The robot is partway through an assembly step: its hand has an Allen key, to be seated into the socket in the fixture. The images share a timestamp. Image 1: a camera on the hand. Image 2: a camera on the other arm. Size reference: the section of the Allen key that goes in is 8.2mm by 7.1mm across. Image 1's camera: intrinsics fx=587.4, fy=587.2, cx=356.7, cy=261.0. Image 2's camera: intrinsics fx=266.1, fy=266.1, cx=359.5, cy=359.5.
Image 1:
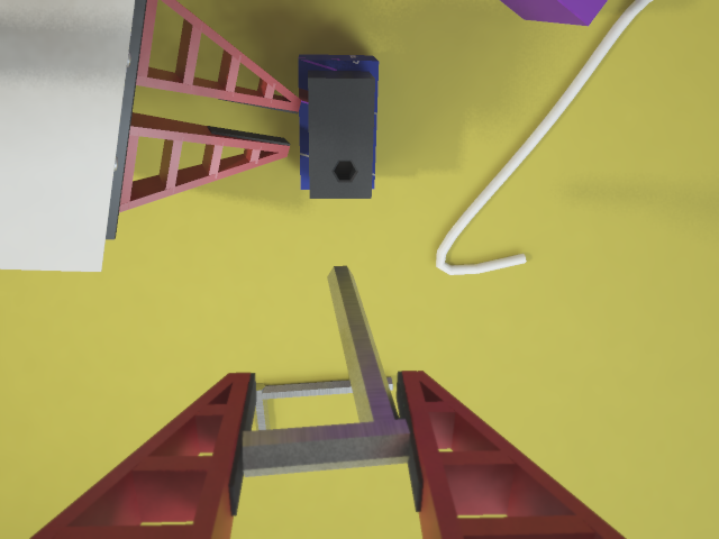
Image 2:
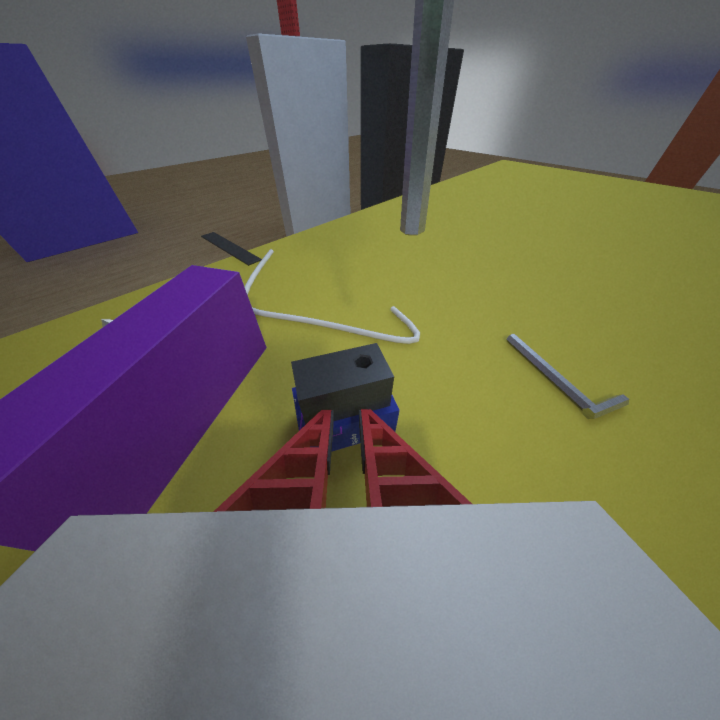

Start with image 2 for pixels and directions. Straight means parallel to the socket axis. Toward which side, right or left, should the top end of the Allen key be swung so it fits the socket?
right
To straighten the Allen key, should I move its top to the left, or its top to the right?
Top to the right
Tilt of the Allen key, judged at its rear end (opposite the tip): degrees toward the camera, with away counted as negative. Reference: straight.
-3°
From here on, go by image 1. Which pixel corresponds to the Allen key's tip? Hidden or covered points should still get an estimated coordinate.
(340, 275)
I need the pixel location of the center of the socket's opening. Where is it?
(345, 171)
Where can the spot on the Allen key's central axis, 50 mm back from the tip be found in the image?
(365, 367)
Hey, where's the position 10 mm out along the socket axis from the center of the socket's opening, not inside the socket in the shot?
(346, 178)
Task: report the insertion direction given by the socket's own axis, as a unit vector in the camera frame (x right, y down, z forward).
[-0.07, -0.41, 0.91]
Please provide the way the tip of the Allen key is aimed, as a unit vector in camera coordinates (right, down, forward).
[-0.14, -0.40, 0.91]
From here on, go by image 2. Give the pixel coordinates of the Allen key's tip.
(412, 232)
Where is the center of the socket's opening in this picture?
(363, 361)
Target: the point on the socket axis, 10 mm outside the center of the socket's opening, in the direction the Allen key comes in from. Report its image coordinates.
(363, 347)
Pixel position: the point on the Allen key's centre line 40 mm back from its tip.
(429, 48)
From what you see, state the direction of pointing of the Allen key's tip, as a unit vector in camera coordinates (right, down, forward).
[0.03, 0.72, 0.69]
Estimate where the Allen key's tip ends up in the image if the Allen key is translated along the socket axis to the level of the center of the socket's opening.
(394, 361)
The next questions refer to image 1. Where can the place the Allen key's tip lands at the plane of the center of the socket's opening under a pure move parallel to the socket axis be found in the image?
(332, 208)
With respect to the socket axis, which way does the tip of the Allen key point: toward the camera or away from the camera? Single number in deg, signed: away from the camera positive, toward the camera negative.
0
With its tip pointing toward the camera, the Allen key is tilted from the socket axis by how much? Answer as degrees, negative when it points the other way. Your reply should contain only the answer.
0
